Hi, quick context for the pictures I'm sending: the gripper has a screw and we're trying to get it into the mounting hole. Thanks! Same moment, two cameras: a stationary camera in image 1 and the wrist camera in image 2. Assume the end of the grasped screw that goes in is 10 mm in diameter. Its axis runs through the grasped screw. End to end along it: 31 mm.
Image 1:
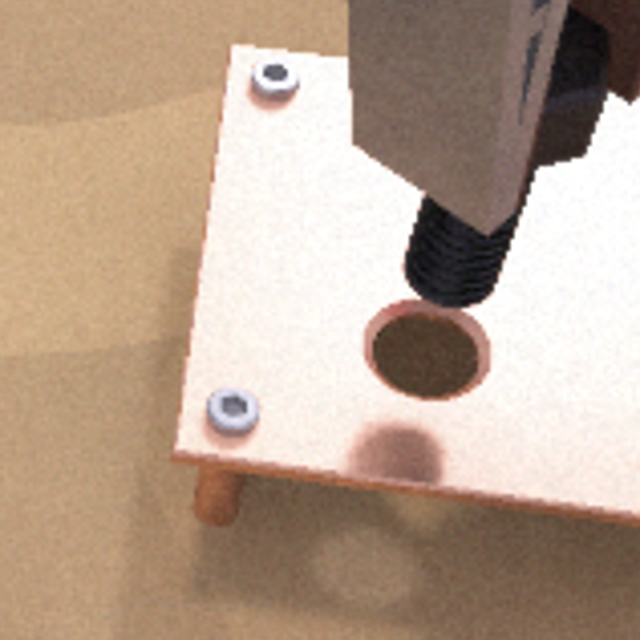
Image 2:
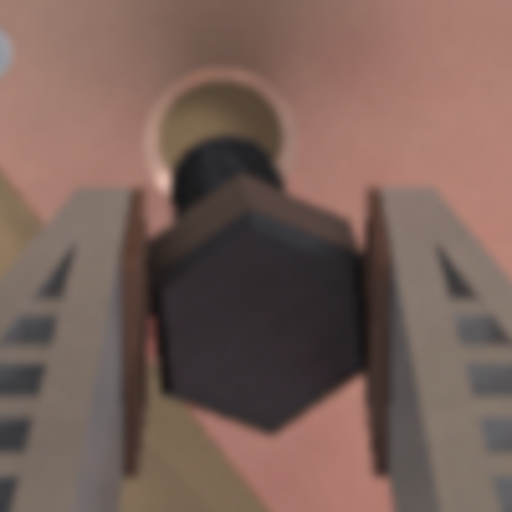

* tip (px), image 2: (225, 187)
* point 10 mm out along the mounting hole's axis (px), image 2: (224, 176)
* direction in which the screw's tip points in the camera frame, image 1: [-0.08, 0.55, 0.83]
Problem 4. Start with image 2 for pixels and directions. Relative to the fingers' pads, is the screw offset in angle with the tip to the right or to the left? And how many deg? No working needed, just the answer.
5.5 degrees left
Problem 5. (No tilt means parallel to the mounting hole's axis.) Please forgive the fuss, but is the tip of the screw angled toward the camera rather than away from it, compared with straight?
Yes
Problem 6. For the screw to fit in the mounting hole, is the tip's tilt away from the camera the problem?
No
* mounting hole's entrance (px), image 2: (221, 142)
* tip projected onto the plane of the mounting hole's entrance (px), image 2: (221, 145)
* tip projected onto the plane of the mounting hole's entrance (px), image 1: (429, 350)
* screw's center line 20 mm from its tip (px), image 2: (247, 272)
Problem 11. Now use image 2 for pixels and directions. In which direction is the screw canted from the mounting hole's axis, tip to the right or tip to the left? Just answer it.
left
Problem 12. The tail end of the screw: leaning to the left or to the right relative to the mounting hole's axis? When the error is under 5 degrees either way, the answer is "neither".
neither
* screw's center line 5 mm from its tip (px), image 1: (460, 239)
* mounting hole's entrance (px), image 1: (427, 348)
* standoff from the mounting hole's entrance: 12.2 mm
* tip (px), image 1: (449, 273)
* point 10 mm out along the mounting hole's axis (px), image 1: (443, 286)
